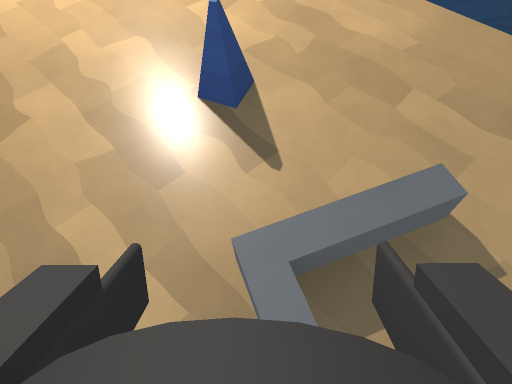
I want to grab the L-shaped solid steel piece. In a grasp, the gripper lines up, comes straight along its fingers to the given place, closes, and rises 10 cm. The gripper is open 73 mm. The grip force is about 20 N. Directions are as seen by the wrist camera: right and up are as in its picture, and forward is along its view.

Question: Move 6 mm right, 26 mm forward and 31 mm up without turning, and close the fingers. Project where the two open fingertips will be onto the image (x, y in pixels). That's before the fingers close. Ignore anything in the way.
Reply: (182, 181) and (366, 178)

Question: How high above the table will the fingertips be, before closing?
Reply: 45 mm

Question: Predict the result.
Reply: The fingers miss it, and close on air.

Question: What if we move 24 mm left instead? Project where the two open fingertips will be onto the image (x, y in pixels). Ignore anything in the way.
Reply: (73, 274) and (299, 273)

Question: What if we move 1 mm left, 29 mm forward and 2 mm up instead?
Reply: (166, 251) and (345, 250)
